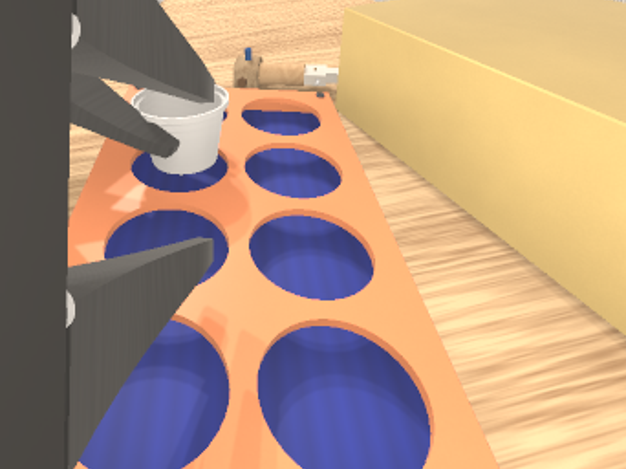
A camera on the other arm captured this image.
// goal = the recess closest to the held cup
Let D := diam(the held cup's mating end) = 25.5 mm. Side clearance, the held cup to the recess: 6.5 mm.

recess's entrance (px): (180, 162)
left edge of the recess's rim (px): (130, 162)
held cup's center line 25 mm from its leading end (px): (180, 98)
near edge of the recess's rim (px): (179, 192)
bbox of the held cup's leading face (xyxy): [152, 142, 216, 174]
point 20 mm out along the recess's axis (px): (179, 117)
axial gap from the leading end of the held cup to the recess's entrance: 1.3 mm
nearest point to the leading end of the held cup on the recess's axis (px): (179, 159)
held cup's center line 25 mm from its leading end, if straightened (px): (185, 100)
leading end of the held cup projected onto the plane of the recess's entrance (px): (185, 160)

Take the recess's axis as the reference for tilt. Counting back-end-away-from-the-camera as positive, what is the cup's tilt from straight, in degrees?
3 degrees

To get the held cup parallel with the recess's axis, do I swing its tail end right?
yes

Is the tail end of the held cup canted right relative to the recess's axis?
no
